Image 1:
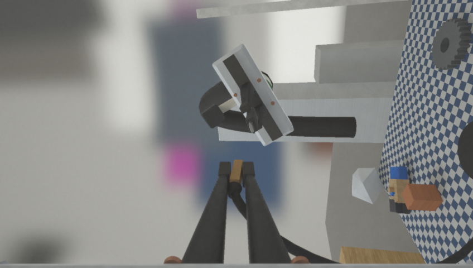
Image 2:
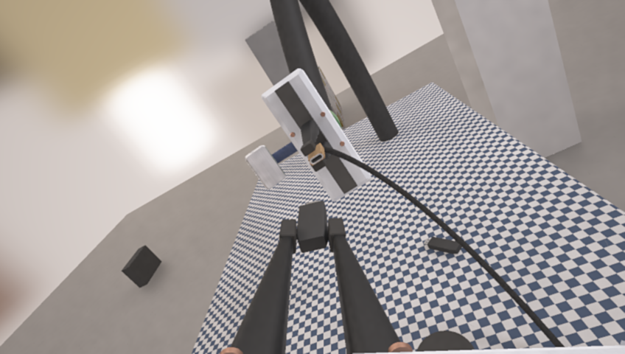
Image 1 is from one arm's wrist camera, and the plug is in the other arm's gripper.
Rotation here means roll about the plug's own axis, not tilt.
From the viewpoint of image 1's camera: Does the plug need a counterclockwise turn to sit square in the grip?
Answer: Yes
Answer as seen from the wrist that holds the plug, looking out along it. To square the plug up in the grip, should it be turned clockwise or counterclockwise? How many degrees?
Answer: Clockwise, 13 degrees
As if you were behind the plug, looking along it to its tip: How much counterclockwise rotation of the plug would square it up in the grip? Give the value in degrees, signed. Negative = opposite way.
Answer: -13
